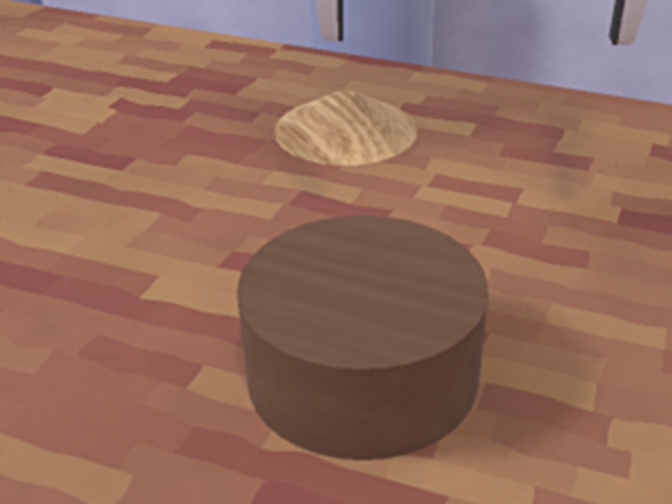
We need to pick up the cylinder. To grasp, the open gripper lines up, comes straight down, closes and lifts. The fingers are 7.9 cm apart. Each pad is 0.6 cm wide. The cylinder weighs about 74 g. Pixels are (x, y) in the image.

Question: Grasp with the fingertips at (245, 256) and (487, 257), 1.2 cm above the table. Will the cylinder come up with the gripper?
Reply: No
